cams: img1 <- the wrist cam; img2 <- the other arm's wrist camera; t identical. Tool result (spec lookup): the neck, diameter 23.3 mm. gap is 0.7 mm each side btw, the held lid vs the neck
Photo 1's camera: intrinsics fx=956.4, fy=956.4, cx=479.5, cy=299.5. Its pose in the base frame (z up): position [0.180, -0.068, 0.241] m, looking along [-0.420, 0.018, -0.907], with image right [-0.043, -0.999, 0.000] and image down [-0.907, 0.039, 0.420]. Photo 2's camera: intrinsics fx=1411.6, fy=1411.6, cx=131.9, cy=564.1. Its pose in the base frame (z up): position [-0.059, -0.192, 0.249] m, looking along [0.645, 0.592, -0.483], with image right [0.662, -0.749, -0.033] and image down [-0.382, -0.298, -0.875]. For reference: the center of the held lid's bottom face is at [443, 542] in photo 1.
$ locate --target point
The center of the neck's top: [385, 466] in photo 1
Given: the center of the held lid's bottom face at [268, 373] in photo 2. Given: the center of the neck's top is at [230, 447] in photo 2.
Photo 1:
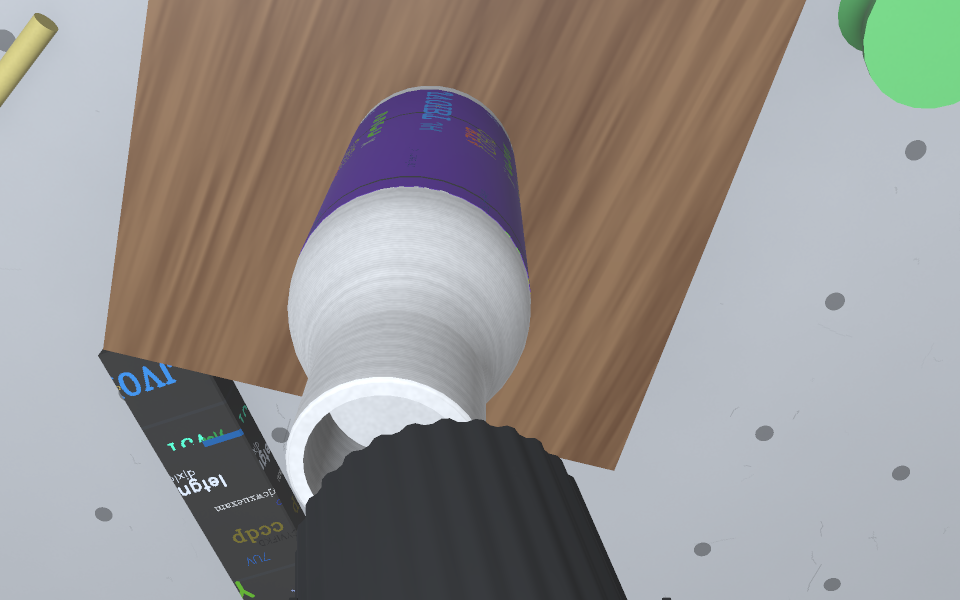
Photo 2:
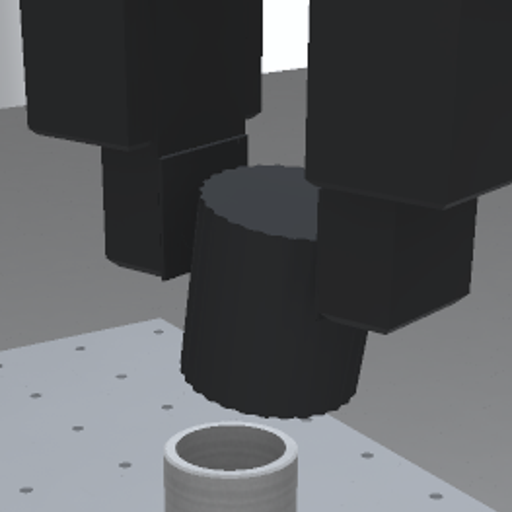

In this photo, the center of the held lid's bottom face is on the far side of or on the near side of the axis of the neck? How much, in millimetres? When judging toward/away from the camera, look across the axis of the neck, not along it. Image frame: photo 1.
Near side, 2.0 mm
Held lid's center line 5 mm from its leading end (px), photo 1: [450, 575]
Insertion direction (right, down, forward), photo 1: [0.00, -0.42, 0.91]
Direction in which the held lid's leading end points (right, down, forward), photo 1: [-0.17, -0.43, 0.89]
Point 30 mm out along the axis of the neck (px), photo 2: [230, 278]
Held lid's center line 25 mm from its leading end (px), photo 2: [290, 231]
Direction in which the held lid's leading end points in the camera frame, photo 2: [-0.08, 0.80, 0.59]
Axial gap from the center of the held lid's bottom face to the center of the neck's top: 14.9 mm
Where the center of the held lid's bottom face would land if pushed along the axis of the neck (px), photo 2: [267, 456]
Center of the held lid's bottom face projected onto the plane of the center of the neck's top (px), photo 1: [447, 458]
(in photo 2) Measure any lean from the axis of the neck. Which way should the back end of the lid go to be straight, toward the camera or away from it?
Away from the camera, by 7°.
